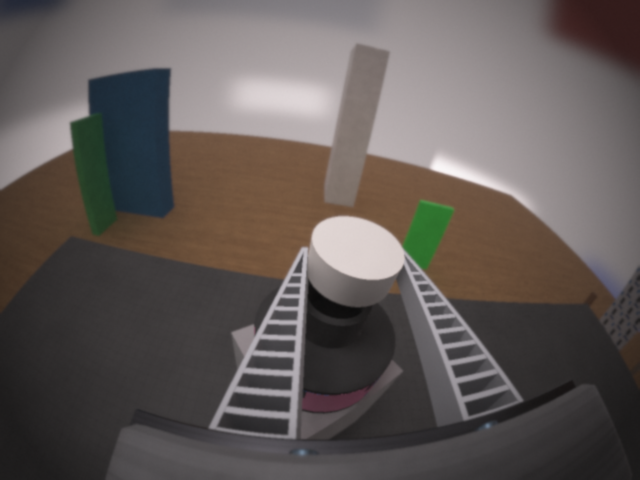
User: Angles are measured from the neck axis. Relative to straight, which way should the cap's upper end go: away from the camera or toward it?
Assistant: Its upper end should go away from the camera.
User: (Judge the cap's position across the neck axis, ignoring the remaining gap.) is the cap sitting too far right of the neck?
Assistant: yes
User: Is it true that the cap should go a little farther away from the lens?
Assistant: No
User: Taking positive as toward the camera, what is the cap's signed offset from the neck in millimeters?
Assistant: -4.2 mm
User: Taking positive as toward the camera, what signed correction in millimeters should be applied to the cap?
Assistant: +4.2 mm
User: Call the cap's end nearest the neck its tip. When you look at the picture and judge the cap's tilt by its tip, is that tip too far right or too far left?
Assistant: The tip is too far left.
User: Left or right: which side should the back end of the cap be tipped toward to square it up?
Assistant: Left
